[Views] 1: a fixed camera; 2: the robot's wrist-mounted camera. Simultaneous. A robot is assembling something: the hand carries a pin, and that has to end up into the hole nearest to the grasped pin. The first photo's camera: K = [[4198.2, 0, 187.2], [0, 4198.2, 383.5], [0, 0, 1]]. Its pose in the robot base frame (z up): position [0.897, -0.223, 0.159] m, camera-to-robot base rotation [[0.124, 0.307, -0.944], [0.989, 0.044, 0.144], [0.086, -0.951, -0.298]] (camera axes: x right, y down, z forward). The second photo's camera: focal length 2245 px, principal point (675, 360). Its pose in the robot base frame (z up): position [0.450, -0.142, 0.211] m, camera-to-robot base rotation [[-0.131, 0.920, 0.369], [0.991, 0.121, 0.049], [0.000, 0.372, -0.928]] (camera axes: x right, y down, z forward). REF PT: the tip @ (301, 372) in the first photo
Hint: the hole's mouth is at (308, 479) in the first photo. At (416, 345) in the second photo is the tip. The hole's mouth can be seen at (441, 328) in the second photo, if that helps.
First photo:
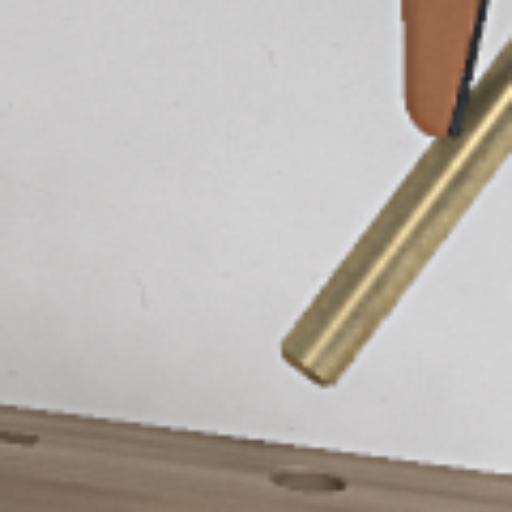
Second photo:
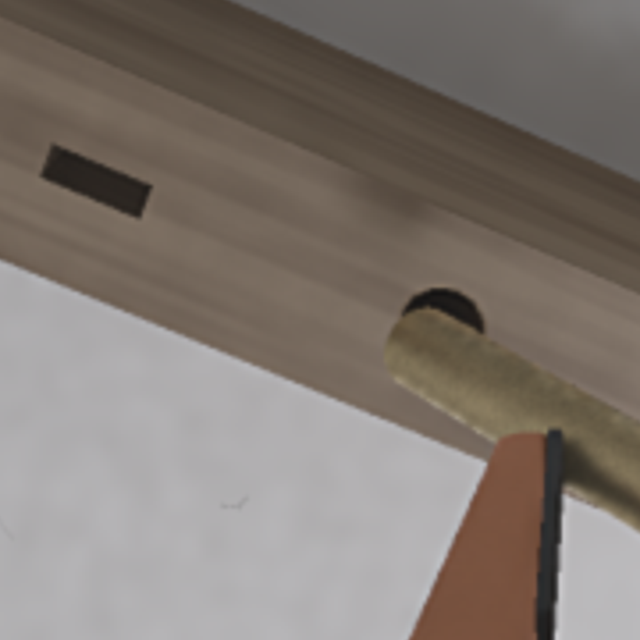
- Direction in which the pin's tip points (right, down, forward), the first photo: [-0.60, 0.80, 0.07]
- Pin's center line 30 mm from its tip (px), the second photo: (614, 462)
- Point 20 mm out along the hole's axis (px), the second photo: (416, 421)
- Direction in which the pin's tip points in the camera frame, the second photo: [-0.56, -0.28, 0.78]
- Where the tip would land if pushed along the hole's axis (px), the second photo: (429, 302)
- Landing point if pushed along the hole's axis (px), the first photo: (292, 471)
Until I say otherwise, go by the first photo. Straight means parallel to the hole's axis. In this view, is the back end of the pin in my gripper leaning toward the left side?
No
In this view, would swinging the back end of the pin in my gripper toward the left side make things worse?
No
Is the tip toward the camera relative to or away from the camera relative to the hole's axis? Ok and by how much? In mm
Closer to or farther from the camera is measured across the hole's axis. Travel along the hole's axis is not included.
Away, 2.0 mm
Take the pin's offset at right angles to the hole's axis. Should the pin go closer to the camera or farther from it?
Closer
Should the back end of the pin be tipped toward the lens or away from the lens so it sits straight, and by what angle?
Toward the lens, 13.6°
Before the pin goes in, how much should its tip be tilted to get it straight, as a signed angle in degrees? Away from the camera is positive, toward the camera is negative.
+13.6°
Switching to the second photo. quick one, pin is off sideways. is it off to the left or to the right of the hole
to the left
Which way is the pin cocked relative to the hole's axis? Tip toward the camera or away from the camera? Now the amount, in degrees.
Away, 13.0°
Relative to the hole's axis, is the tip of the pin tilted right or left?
Left
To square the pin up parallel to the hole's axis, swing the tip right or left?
Right
